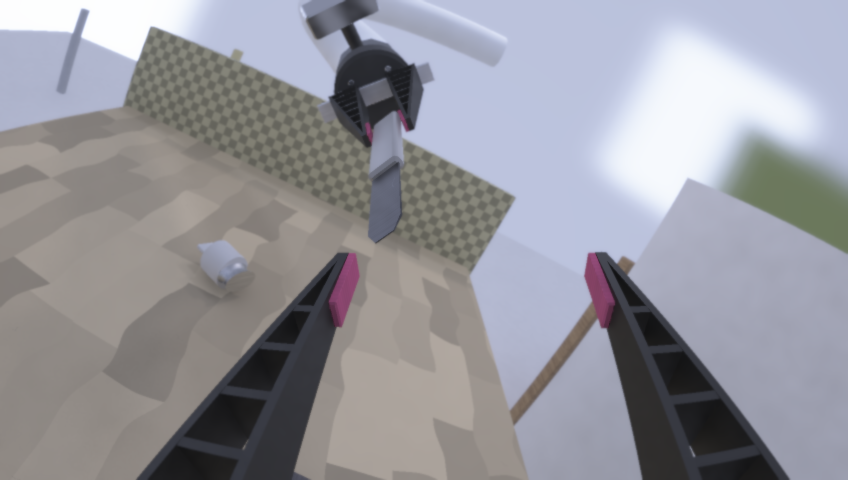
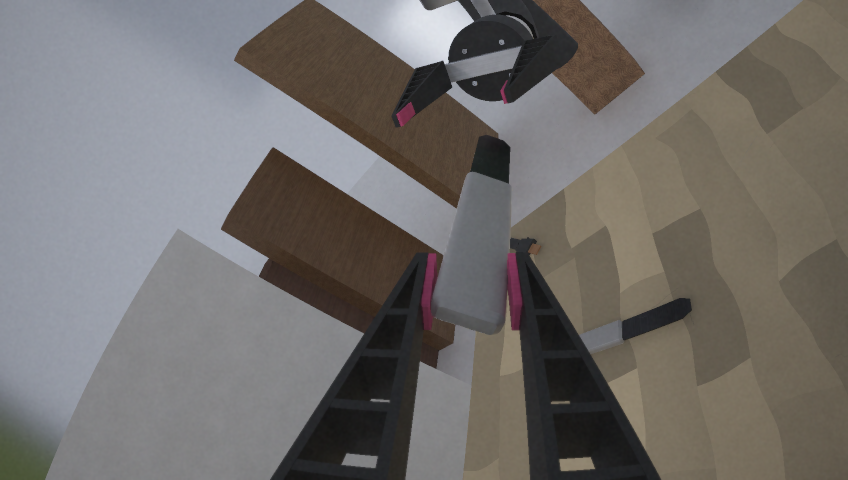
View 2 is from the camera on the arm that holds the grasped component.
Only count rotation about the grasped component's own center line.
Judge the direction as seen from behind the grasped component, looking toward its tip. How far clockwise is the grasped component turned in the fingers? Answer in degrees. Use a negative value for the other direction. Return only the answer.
18
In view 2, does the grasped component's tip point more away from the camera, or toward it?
Away
